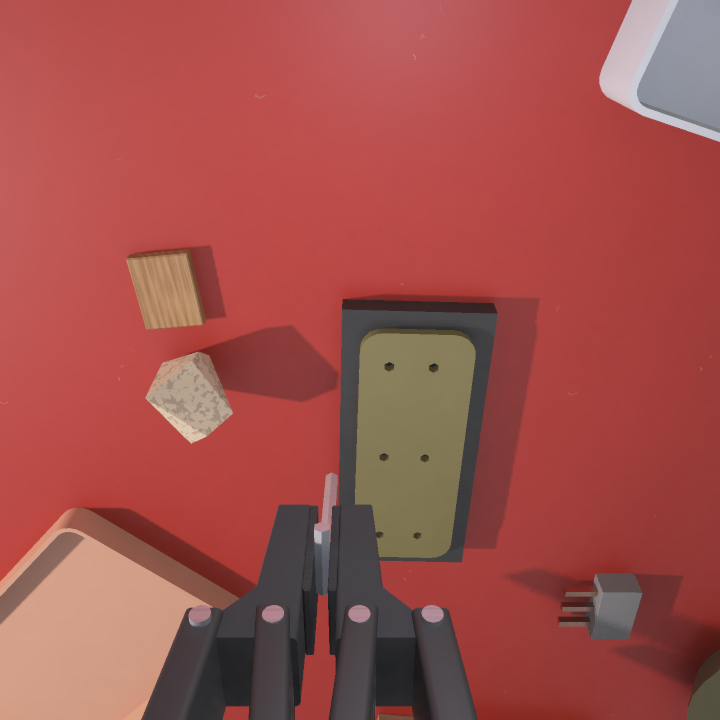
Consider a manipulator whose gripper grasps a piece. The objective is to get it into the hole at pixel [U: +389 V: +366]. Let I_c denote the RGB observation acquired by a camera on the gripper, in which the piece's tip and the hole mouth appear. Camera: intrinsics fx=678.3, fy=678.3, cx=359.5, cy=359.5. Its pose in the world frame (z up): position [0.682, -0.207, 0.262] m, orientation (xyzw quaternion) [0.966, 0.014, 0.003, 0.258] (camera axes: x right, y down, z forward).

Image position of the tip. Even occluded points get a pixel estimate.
(331, 477)
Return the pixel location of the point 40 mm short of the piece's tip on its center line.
(324, 562)
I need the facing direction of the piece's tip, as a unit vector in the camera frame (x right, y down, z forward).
[0.01, -0.38, 0.92]
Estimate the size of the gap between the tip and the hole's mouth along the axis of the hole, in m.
0.083 m
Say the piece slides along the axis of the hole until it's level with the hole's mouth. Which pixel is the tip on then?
(339, 348)
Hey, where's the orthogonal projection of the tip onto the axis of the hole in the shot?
(398, 499)
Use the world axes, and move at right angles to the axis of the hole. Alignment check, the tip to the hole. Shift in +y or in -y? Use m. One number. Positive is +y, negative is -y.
-0.008
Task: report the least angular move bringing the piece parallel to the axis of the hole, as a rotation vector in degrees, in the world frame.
[7, 0, 0]
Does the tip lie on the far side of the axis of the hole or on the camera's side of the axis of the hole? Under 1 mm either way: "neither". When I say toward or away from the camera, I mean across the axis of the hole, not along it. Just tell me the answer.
Camera's side
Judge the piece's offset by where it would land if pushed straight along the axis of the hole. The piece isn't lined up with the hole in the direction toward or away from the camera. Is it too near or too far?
Too near
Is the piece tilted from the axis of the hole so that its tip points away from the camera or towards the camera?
Away
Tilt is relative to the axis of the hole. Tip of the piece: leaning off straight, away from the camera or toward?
Away
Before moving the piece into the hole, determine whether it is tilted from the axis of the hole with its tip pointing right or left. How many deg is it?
0°
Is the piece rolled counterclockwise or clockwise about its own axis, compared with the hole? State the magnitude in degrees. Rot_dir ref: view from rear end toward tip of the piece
Hard to tell from this view: probably between 8° clockwise and 21° counterclockwise. I'd look again from closer, or from another side.
